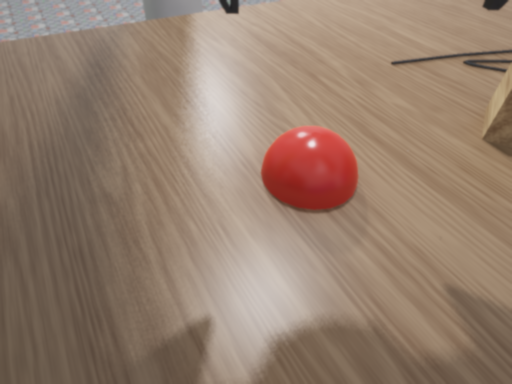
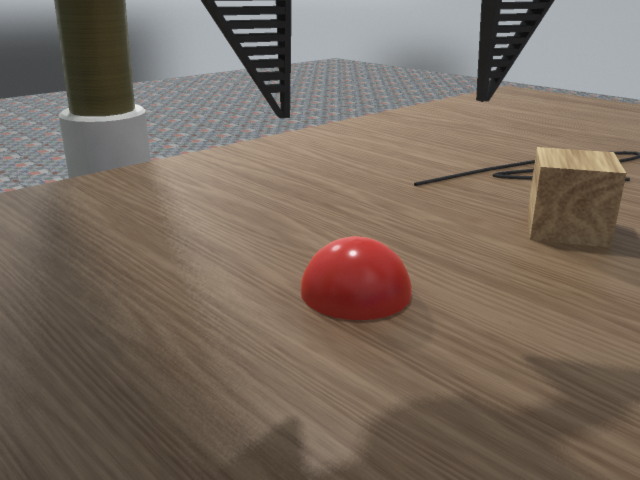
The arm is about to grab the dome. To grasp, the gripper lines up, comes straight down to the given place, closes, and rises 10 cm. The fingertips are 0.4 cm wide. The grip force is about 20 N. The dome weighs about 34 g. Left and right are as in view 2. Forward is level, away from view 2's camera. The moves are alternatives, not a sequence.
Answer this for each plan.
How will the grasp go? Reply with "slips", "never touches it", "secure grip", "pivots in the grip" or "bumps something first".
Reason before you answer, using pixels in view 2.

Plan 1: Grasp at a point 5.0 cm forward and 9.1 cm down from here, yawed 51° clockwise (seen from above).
Open fingertips: (301, 236) and (453, 269)
Their height above the table: 1.5 cm
Way in: clear.
The fingers overlap it by 0.7 cm from their tips.
They meet a corner or a slope.
That's too steep for friction to hold.
Answer: slips

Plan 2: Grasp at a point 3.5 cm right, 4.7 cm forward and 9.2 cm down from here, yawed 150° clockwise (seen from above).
Open fingertips: (390, 287) and (470, 231)
Their height above the table: 1.3 cm
Way in: a finger hits the dome at (387, 278).
Answer: bumps something first
